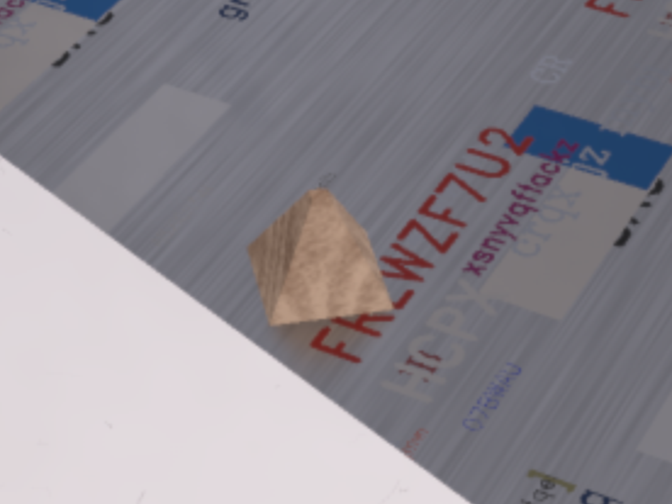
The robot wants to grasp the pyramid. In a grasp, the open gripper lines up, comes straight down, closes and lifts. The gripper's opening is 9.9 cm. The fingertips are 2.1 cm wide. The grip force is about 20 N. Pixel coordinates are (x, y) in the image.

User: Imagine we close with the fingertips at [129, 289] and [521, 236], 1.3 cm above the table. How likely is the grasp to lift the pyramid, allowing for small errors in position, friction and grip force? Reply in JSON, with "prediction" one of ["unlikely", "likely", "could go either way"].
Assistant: {"prediction": "could go either way"}
